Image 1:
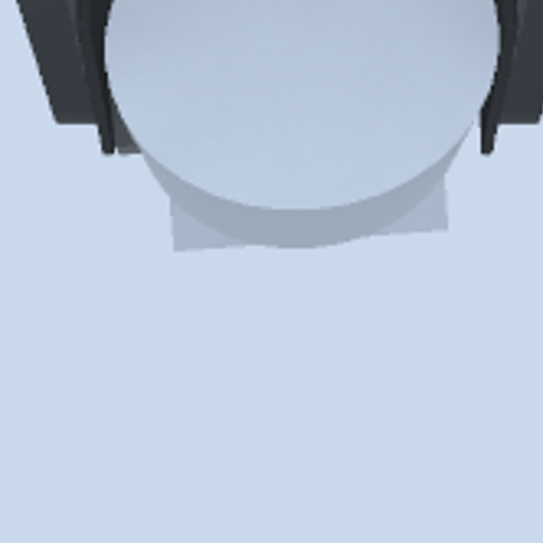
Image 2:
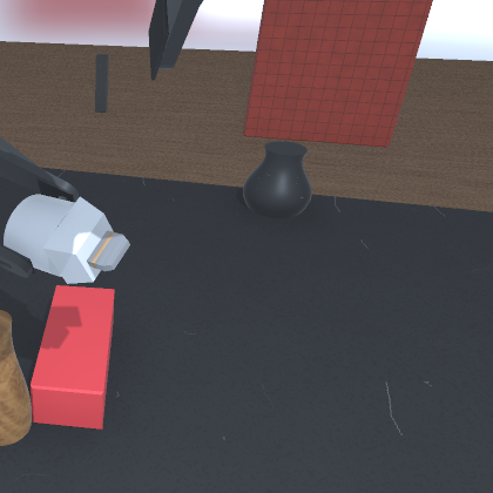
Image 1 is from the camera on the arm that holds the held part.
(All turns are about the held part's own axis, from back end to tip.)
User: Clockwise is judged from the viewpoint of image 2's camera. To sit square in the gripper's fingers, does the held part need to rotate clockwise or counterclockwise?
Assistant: counterclockwise
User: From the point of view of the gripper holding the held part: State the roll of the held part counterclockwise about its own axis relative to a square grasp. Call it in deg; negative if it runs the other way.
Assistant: +4.4
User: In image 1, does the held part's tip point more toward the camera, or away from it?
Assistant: away
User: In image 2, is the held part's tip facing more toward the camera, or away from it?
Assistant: toward
